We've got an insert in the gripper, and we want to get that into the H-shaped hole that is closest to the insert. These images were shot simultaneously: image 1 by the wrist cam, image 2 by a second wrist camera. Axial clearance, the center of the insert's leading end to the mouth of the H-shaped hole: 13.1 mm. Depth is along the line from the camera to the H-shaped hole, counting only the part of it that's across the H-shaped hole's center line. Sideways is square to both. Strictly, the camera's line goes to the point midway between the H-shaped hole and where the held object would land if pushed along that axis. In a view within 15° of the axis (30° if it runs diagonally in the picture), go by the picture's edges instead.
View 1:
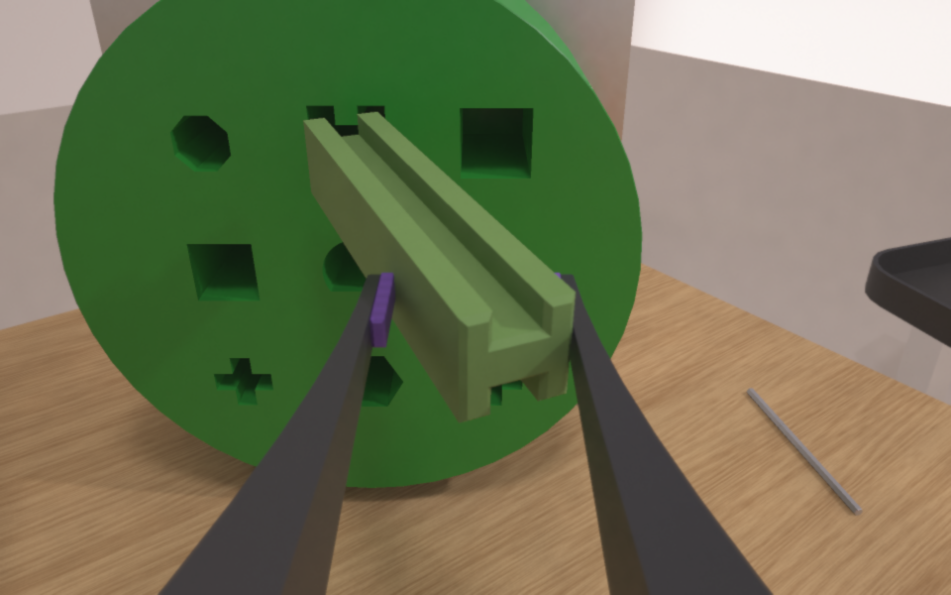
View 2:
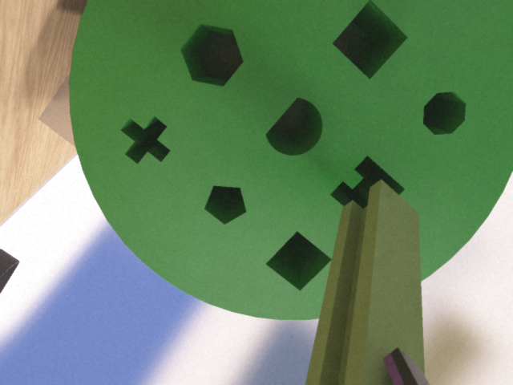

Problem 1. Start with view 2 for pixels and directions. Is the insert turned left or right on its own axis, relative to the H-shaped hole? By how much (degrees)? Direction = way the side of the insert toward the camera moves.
0 deg
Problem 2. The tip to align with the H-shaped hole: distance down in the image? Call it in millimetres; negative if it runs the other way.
-2.0
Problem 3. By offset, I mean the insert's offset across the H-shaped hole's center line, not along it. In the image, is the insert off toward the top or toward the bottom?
Bottom
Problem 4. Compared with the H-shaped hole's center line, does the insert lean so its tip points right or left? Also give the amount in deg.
17 deg right
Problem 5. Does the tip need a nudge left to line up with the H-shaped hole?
yes
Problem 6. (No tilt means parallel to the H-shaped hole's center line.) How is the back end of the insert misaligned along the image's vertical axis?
Tilted down
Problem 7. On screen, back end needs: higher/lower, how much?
Higher, 16°
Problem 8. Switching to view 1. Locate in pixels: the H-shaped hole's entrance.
[348, 144]
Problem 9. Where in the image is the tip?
[343, 151]
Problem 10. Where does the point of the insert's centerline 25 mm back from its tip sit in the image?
[372, 186]
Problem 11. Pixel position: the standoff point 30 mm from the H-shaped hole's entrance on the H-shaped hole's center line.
[328, 183]
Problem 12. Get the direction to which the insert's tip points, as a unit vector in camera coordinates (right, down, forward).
[-0.40, -0.47, 0.79]
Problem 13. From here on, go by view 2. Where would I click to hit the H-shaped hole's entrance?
[367, 191]
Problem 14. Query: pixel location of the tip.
[379, 208]
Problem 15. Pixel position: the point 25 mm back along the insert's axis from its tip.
[375, 256]
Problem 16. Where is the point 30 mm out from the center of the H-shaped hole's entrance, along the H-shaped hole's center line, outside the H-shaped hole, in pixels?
[392, 221]
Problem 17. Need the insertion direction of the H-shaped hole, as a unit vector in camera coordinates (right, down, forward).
[0.00, -0.30, 0.95]
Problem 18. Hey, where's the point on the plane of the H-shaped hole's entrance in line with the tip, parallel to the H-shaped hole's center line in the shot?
[369, 196]
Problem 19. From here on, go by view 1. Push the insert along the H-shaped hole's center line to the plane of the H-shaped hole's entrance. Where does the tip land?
[350, 136]
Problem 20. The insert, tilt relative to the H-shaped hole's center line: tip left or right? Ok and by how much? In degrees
21 deg left
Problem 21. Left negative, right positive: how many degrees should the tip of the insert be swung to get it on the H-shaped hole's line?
21°
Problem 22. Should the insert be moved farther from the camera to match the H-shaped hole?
Yes
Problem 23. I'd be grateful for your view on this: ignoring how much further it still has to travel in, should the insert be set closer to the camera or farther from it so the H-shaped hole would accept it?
farther
